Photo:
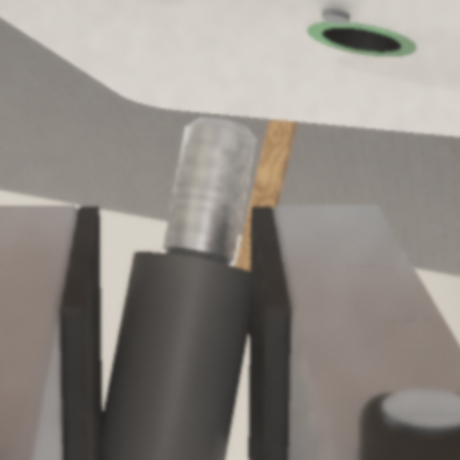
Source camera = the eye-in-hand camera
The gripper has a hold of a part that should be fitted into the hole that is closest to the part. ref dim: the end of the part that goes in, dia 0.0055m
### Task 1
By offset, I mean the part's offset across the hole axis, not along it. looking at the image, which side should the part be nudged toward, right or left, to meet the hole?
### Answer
right
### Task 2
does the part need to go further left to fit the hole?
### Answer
no
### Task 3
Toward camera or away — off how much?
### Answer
6.3 mm away from the camera.
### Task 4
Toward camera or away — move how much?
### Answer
6.3 mm toward the camera.
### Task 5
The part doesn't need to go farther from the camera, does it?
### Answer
No, it doesn't.
